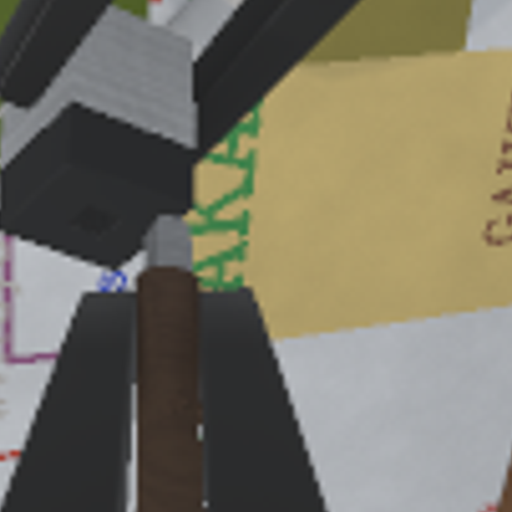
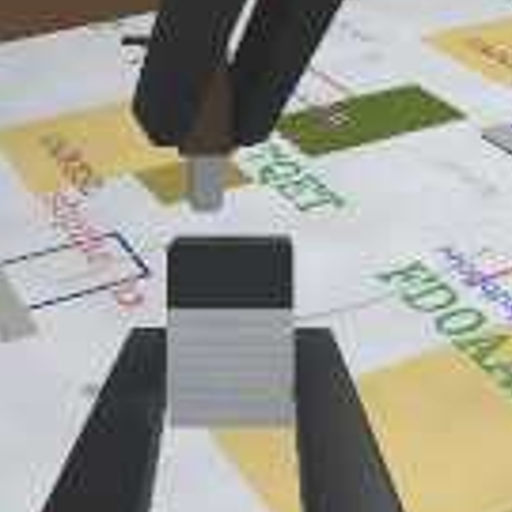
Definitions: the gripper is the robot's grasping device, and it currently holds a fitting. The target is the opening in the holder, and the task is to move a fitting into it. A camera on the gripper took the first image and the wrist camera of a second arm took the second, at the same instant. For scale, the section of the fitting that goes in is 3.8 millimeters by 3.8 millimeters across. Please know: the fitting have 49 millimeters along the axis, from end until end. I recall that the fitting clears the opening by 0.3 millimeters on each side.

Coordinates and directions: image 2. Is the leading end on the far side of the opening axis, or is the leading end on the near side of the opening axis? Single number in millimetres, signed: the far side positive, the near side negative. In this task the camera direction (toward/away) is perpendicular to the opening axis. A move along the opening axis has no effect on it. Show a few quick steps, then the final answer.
Image 2: leading end at (205, 212), opening at (231, 239)
Image 1: leading end at (167, 222), opening at (94, 221)
Let g be the gap along the axis, d the offset away from image 2's camera, and s the offset to the right in image 2
s ≈ -3.3 mm
In image 2 it looks 3.5 mm out along the axis: 1.0 g + 0.09 d = 3.5
In image 1 it looks 7.7 mm across the axis (right is positive): -0.49 d - 0.87 s = 7.7
Solving: g = 4.4 mm, d = -9.9 mm
Answer: -9.9

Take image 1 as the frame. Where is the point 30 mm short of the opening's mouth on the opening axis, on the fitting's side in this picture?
(89, 474)

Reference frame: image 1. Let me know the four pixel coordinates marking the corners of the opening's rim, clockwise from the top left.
(66, 224), (87, 206), (121, 218), (100, 236)

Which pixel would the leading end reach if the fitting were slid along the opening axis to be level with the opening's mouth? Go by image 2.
(205, 246)

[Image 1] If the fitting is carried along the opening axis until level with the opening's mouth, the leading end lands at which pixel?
(166, 187)

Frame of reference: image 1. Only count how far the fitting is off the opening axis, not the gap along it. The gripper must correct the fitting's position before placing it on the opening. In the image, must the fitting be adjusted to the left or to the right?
To the left

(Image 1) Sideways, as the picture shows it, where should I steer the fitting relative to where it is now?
Further left
